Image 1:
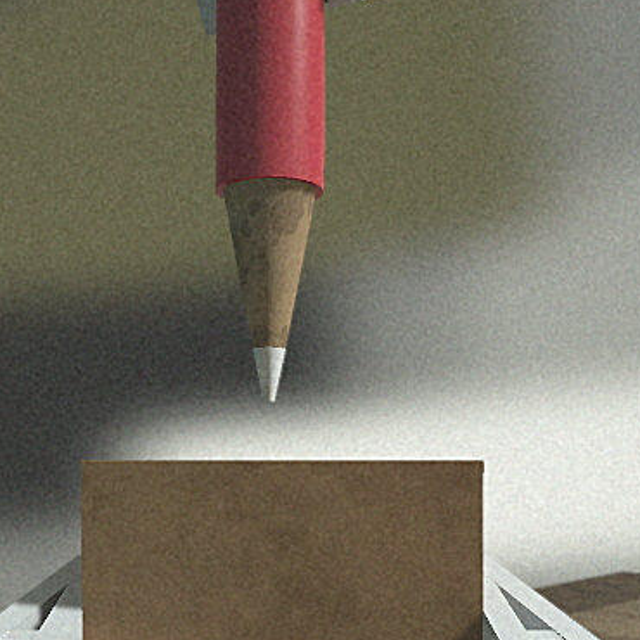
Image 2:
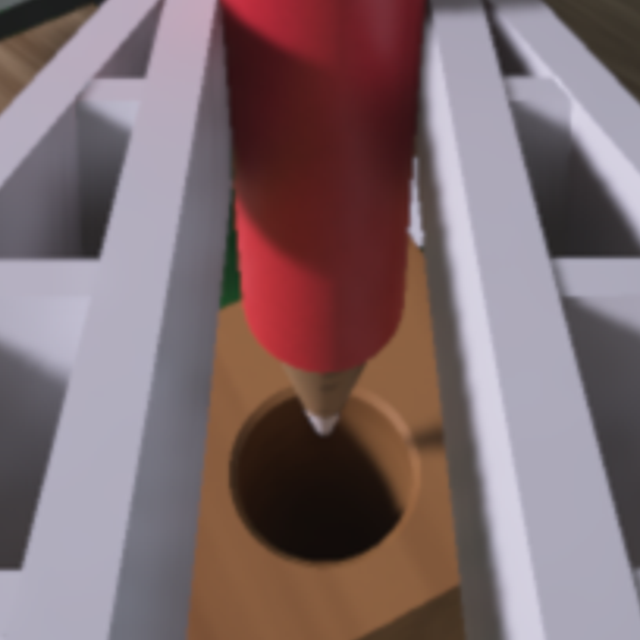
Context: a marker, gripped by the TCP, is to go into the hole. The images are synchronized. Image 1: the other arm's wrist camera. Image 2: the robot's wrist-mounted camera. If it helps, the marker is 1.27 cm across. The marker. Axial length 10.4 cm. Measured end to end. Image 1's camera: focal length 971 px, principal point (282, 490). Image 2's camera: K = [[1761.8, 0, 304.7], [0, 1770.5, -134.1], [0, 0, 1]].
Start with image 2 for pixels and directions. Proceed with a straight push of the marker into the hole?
Yes. It's lined up and straight, so slide it straight in.
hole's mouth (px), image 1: (273, 460)
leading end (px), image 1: (268, 401)
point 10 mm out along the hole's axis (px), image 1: (273, 375)
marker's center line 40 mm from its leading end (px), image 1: (270, 58)
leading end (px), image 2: (324, 427)
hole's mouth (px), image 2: (324, 471)
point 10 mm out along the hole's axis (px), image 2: (324, 423)
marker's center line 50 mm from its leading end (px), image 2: (323, 115)
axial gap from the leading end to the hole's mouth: 6.9 mm
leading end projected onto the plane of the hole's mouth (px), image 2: (324, 459)
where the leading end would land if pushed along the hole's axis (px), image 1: (269, 460)
